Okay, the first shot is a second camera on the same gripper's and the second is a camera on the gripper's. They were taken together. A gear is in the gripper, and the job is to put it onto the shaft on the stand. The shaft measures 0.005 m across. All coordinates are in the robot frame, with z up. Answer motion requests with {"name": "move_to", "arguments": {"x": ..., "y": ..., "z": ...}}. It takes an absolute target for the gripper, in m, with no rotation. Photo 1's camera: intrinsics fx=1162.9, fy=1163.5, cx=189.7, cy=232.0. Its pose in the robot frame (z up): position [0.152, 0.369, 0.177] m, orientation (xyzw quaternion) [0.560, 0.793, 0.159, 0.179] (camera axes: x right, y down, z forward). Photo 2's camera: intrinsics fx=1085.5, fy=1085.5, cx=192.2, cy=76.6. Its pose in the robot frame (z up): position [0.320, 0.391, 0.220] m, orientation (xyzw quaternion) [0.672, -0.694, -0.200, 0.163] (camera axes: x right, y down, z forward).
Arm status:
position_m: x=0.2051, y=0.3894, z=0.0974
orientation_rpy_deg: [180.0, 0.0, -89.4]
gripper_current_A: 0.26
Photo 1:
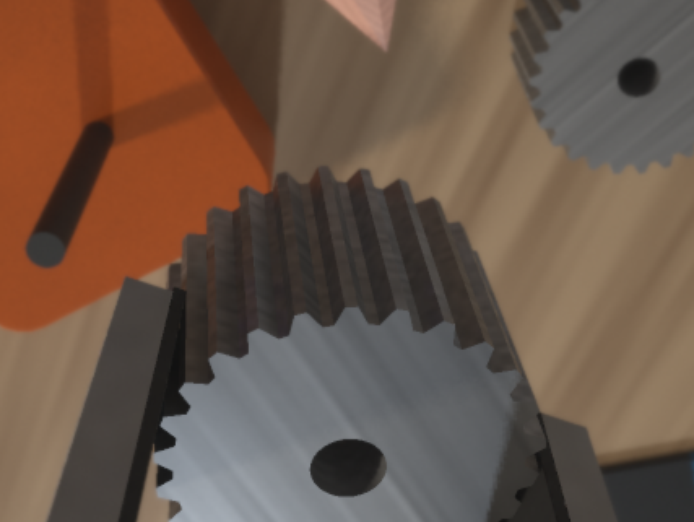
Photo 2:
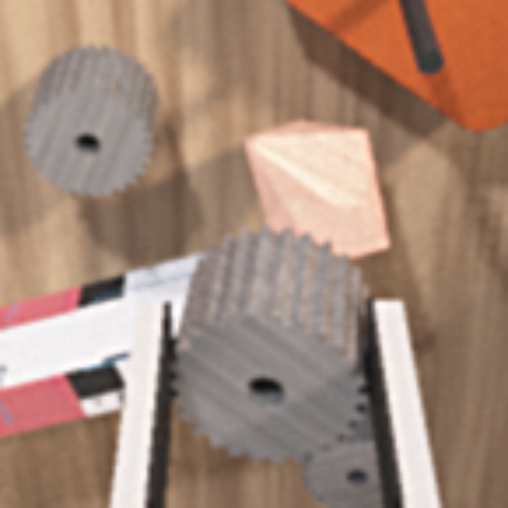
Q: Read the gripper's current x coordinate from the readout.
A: 0.2051

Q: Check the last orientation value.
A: [180.0, 0.0, -89.4]

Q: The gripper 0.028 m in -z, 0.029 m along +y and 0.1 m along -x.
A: {"name": "move_to", "arguments": {"x": 0.1051, "y": 0.4184, "z": 0.0694}}

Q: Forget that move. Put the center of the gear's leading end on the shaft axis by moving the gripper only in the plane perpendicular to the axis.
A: {"name": "move_to", "arguments": {"x": 0.2288, "y": 0.3619, "z": 0.0974}}
